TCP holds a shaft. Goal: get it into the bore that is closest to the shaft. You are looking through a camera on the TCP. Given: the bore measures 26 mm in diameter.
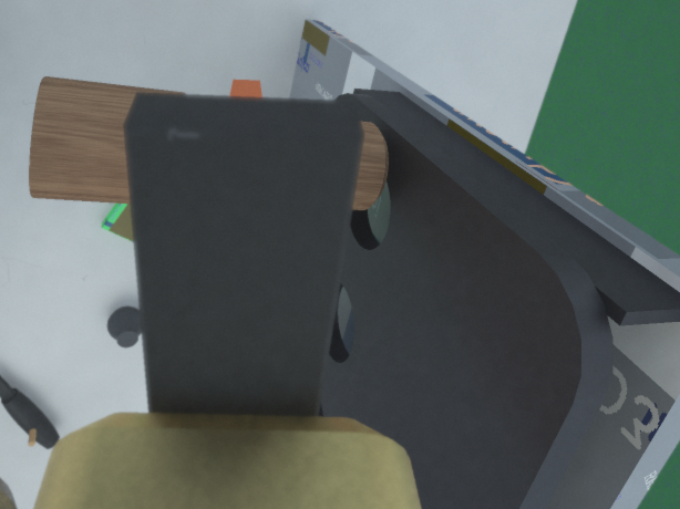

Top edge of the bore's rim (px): (367, 162)
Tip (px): (370, 166)
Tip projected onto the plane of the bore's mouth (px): (377, 166)
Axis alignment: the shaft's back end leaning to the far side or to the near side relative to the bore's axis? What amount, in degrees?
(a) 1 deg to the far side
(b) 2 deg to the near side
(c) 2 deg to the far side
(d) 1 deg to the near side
c
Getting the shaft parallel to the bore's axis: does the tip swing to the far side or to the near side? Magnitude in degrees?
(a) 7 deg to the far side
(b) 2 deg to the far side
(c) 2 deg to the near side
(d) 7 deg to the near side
b
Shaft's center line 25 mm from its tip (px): (288, 159)
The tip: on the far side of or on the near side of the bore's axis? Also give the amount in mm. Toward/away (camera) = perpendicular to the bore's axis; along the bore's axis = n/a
5.9 mm to the near side
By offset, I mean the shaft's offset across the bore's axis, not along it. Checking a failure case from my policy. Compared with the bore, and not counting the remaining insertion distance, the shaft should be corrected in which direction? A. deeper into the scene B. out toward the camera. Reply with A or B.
A
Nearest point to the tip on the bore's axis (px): (360, 205)
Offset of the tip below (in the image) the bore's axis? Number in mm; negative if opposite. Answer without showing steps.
-11.5
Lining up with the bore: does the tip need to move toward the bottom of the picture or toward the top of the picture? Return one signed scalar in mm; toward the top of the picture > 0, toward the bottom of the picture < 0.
-11.5
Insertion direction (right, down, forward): [0.95, 0.05, 0.31]
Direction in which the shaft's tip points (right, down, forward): [0.96, 0.09, 0.27]
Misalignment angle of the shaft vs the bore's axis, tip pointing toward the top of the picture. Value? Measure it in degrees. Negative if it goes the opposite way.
-3
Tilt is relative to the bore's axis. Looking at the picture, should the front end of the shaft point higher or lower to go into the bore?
higher
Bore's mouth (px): (367, 205)
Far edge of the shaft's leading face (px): (354, 167)
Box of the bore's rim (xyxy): [347, 162, 390, 249]
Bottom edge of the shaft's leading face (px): (368, 203)
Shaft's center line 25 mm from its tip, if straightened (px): (289, 163)
